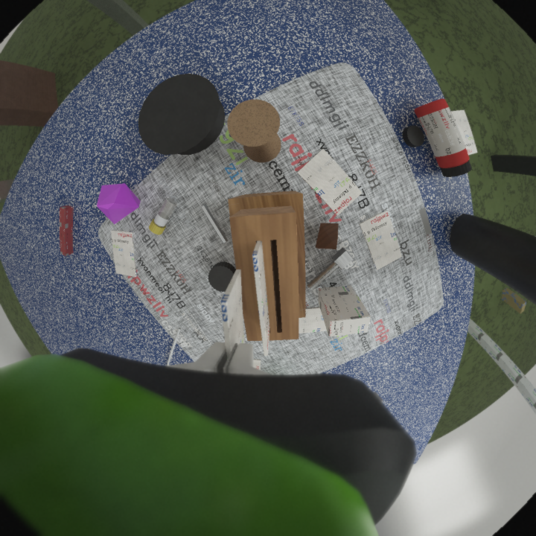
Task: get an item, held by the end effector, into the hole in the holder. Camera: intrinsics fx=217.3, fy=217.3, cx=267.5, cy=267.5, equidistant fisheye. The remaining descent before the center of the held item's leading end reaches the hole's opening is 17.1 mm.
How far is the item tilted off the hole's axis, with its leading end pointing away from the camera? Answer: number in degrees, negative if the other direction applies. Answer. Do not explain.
5
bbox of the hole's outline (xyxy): [270, 239, 282, 332]
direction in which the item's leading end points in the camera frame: [0.01, -0.29, 0.96]

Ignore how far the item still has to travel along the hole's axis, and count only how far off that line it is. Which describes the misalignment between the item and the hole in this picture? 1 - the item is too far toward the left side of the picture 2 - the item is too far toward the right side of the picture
1

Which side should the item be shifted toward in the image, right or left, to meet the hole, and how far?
Right, 19.9 mm
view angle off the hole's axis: 28°

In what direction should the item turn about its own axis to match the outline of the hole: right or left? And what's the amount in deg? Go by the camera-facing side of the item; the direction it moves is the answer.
left, 4°

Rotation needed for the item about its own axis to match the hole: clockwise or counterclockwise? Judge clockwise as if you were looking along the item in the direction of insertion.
counterclockwise
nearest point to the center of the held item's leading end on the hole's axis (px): (276, 304)

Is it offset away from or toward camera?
Away

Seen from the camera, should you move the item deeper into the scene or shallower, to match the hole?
Shallower
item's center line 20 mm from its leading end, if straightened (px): (236, 342)
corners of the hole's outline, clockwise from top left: (270, 240), (276, 239), (282, 332), (277, 332)
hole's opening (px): (276, 291)
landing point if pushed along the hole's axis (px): (244, 307)
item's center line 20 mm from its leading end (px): (236, 340)
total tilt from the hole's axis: 5°
